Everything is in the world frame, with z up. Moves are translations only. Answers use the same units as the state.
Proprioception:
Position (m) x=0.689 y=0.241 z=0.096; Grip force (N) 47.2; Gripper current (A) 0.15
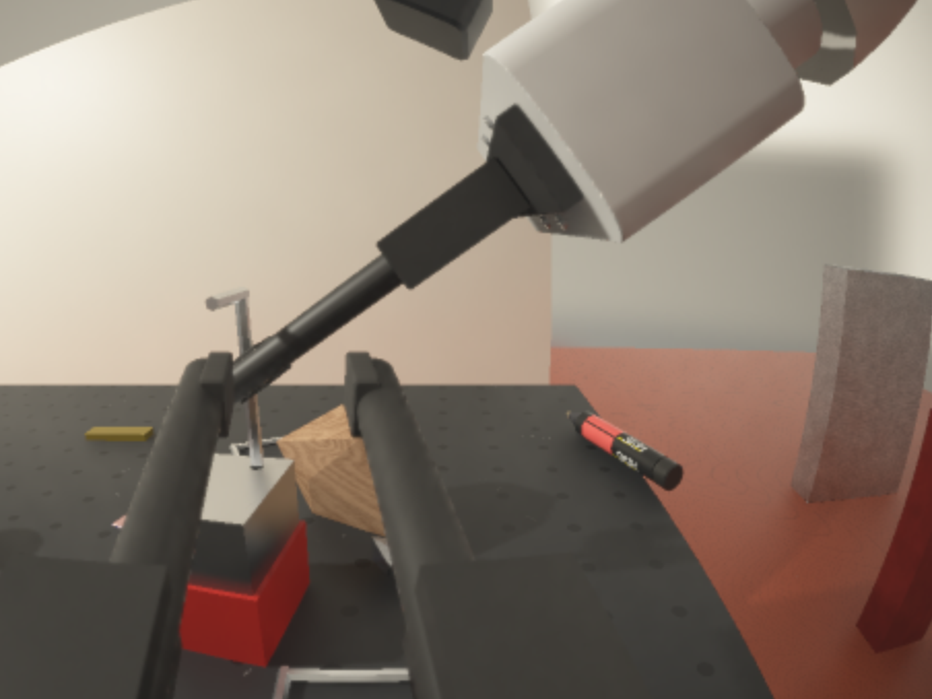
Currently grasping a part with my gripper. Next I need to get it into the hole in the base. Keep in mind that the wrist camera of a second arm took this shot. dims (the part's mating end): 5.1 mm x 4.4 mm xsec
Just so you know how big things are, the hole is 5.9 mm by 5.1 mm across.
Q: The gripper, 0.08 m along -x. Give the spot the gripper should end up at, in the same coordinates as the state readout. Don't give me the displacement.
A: x=0.609 y=0.241 z=0.096
